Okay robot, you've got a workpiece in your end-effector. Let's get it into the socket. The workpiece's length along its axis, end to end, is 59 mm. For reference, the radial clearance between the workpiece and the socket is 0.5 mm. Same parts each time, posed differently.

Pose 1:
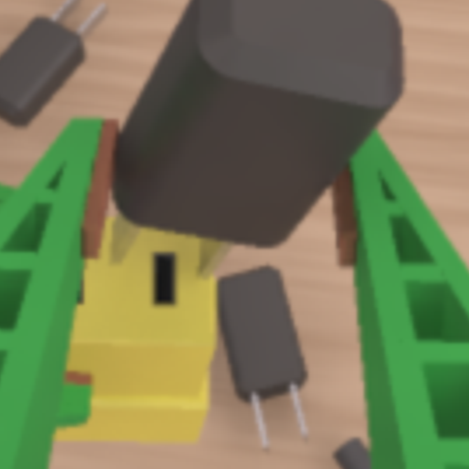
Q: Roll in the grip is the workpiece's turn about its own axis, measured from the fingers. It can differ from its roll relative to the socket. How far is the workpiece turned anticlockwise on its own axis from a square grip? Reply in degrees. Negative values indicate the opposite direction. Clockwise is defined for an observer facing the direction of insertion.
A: 0.0
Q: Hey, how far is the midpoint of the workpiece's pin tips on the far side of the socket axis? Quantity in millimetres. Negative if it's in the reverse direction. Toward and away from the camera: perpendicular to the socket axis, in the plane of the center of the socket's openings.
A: 3.7
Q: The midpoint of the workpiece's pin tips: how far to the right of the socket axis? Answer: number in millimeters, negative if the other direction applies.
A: 4.9
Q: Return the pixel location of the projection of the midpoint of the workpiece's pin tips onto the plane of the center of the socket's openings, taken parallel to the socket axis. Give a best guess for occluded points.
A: (158, 260)

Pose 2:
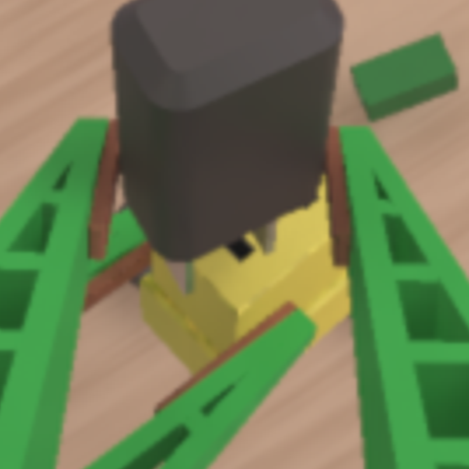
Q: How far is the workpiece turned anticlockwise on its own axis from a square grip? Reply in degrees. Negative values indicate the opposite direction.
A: 30.3
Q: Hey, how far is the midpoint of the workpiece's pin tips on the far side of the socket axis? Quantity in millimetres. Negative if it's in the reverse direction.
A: -9.8
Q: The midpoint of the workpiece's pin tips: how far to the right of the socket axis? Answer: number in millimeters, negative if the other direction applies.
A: -5.8
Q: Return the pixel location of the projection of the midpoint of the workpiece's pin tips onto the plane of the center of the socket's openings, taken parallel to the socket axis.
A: (218, 270)

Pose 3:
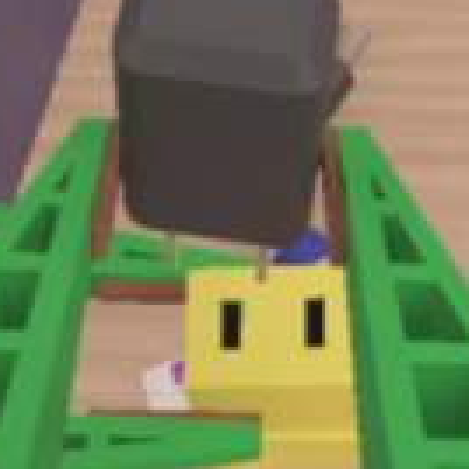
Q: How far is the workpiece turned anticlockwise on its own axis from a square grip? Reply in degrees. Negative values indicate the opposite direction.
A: -7.4
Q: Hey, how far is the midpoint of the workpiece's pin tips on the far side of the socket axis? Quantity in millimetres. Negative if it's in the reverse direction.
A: 2.1
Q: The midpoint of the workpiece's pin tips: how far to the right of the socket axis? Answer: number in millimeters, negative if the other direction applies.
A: -5.2
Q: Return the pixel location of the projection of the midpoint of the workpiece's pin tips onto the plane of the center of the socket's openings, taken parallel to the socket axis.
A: (236, 319)

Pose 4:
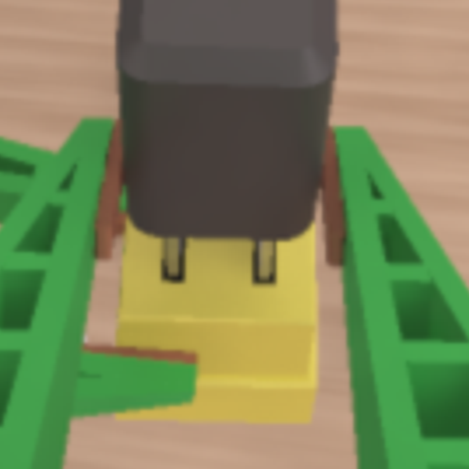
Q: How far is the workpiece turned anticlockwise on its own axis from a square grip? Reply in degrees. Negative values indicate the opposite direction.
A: 0.0
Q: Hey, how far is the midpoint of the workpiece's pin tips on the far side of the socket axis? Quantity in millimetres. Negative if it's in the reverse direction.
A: 0.0
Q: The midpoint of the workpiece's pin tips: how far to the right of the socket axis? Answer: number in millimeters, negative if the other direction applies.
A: 0.0
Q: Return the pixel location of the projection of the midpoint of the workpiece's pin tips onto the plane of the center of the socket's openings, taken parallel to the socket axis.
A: (219, 257)

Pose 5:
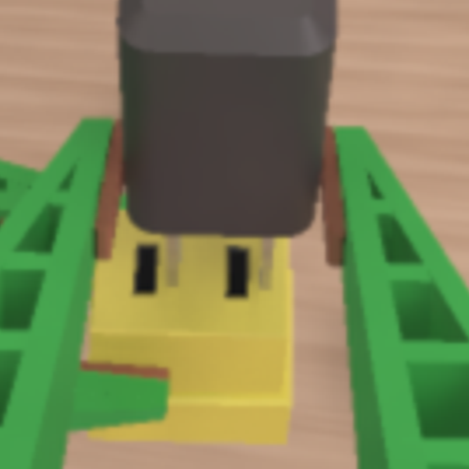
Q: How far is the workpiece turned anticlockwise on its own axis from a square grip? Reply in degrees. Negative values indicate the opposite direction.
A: 0.0
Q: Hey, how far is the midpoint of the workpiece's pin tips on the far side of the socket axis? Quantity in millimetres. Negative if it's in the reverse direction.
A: -0.1
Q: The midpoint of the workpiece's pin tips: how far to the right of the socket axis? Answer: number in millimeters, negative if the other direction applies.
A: 3.8
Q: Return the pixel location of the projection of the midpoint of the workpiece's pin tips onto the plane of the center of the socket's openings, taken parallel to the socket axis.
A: (219, 271)

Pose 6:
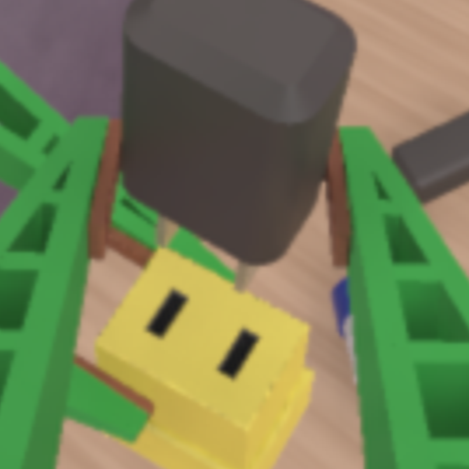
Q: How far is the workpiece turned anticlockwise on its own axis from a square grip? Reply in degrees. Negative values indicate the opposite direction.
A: -29.2
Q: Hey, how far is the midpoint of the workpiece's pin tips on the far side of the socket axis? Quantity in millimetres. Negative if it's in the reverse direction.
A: 1.7
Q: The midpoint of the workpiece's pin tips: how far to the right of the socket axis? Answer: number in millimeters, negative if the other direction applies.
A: 0.8
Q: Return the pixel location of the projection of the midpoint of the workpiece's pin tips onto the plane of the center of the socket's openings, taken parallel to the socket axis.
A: (208, 322)

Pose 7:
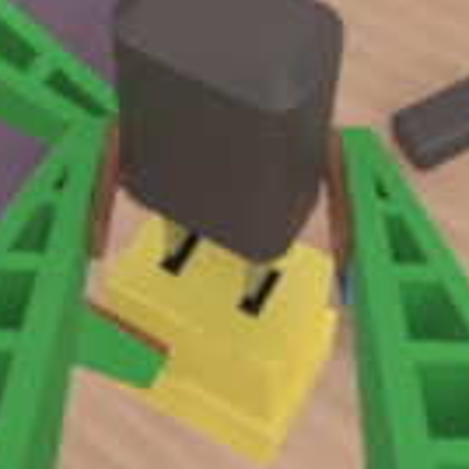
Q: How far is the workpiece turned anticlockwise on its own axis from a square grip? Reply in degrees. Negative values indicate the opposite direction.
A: -27.5
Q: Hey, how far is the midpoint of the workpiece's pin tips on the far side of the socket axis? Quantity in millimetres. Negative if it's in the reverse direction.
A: 0.3
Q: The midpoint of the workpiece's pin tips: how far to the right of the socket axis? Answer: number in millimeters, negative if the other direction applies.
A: -0.2
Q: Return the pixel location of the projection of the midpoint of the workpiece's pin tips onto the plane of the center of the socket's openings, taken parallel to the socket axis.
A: (218, 267)

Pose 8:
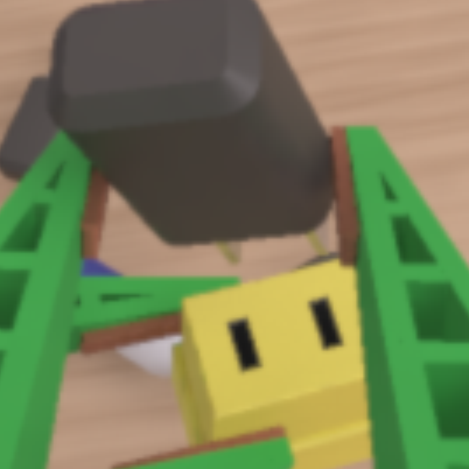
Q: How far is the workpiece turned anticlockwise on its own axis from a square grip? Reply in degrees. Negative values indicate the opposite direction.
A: 1.0
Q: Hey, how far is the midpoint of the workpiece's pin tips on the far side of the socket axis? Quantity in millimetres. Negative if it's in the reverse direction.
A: 5.7
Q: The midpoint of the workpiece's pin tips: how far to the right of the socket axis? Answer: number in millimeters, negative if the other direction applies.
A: -2.3
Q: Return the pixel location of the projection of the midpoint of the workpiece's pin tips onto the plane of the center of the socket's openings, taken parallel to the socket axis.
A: (273, 296)
